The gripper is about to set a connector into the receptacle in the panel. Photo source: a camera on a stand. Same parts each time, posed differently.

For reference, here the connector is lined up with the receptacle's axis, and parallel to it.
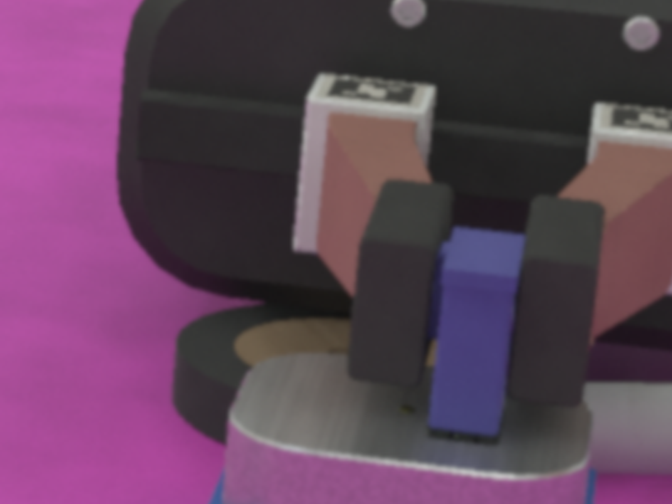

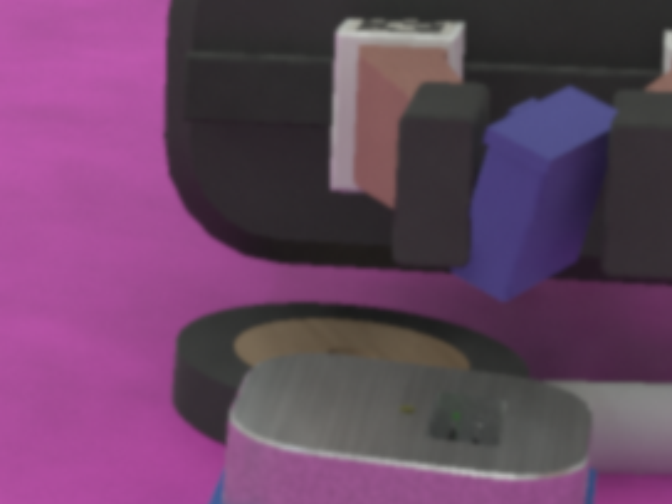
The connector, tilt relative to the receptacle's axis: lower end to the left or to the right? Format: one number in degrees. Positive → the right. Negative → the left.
-10
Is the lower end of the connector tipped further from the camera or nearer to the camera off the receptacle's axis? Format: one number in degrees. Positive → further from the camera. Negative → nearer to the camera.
13
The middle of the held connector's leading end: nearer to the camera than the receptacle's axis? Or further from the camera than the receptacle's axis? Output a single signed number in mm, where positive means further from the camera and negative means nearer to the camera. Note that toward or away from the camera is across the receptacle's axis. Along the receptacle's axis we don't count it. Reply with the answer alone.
2

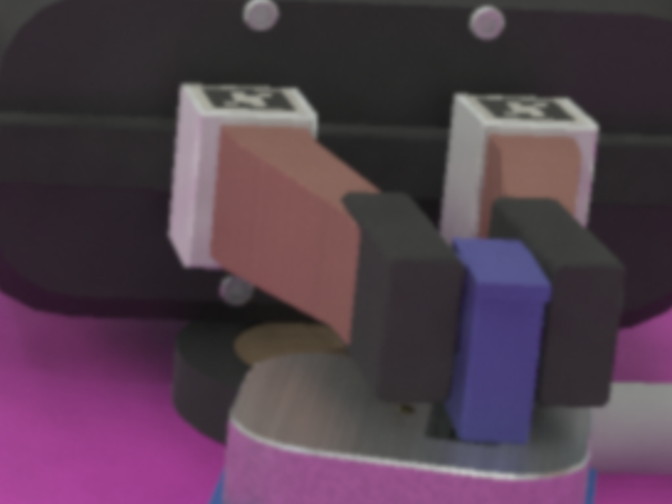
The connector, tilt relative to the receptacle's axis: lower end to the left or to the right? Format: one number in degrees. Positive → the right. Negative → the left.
0
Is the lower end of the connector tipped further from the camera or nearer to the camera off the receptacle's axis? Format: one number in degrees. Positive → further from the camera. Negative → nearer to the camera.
0
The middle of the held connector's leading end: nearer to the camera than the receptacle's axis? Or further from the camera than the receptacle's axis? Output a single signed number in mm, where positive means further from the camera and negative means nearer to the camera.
0

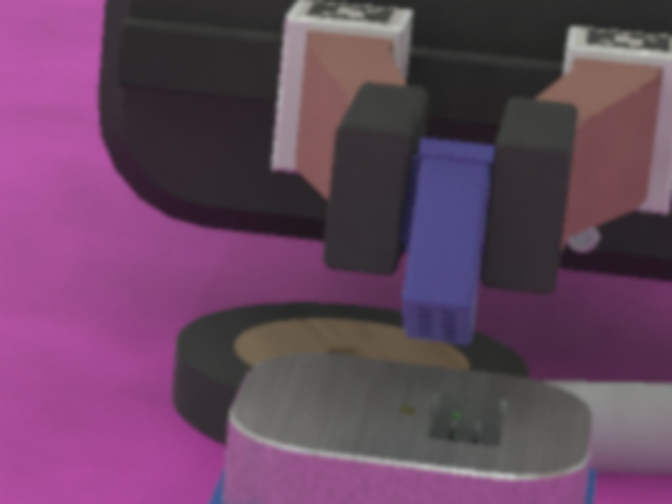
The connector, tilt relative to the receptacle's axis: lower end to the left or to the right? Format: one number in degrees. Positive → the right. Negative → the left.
-1
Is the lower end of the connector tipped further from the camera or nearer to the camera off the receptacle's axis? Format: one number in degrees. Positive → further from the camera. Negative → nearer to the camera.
-32

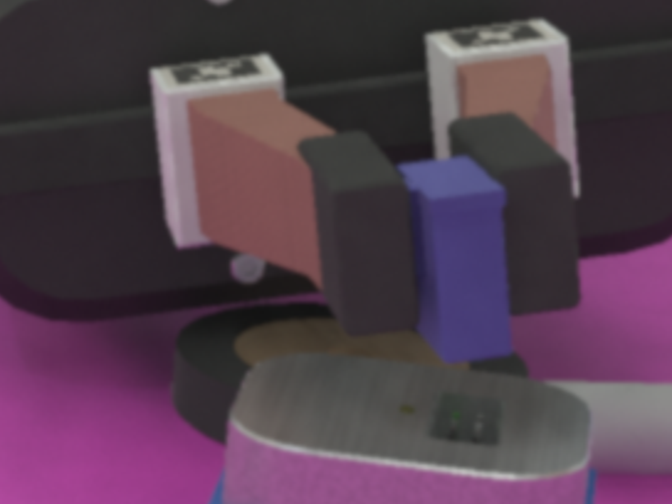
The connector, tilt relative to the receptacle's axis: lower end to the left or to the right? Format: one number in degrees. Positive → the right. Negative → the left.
11
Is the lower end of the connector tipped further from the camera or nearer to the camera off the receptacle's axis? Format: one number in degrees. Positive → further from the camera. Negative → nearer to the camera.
0
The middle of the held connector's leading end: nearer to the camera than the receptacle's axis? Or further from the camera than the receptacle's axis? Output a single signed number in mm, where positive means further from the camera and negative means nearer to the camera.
-5

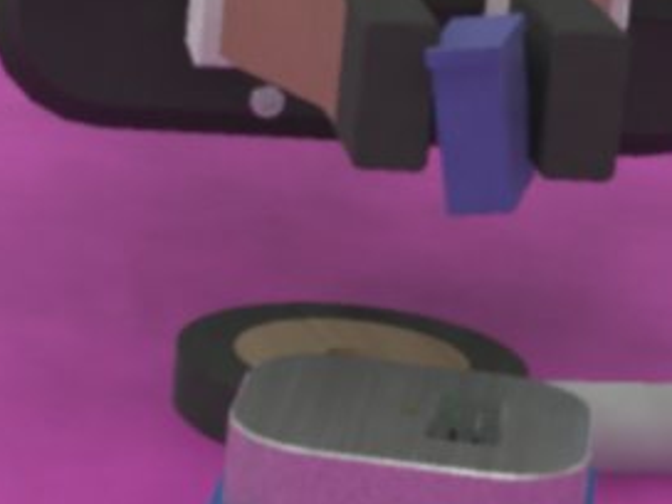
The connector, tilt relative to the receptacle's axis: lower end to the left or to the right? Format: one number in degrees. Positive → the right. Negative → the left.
11
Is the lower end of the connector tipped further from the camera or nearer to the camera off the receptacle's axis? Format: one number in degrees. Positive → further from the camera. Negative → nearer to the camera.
0
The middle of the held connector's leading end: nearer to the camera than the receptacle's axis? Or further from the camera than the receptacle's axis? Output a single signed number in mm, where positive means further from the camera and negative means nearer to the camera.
3

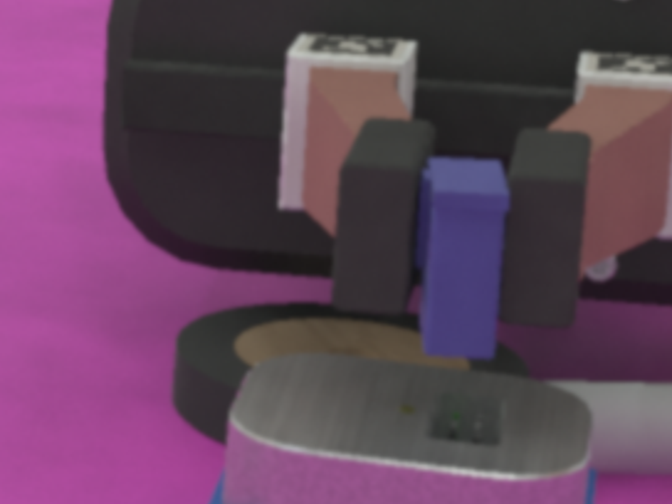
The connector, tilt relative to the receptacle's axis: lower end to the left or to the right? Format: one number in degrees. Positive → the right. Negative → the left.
2
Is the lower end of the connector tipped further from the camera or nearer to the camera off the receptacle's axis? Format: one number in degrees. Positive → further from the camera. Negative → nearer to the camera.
-2
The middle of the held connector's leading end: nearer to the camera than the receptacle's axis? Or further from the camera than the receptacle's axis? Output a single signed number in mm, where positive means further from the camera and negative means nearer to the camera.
-1

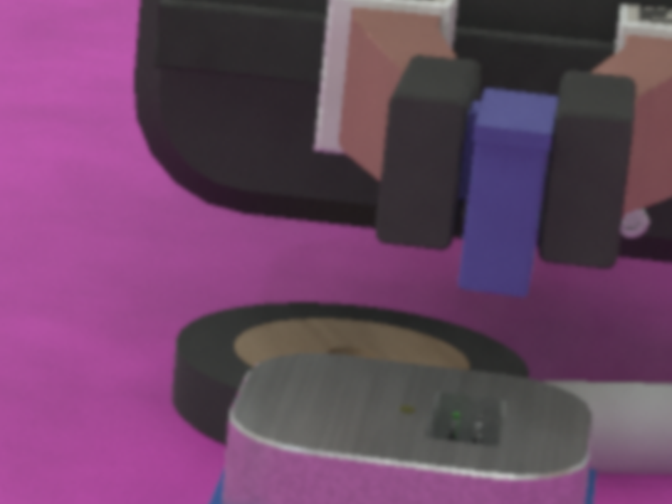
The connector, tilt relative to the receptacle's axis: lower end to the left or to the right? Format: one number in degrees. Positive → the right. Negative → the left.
-1
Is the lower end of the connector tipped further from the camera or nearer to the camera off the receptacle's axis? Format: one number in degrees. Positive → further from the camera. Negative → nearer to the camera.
1
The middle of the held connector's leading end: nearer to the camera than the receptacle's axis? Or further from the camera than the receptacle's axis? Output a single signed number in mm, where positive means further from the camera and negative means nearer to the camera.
-1
